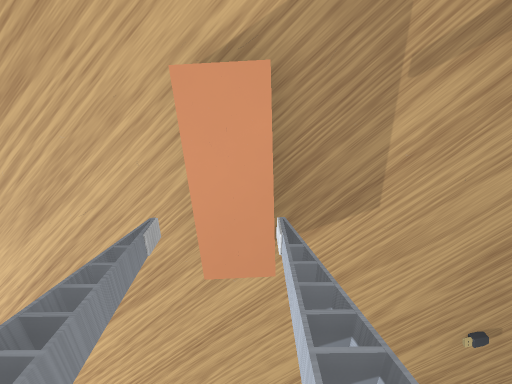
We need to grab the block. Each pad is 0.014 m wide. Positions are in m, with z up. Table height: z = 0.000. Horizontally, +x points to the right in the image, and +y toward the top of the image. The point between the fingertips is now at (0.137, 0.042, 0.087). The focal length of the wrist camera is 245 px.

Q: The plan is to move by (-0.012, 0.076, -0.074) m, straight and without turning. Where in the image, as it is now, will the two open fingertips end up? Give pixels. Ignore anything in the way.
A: (163, 90) and (256, 90)

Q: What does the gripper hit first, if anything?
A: The block
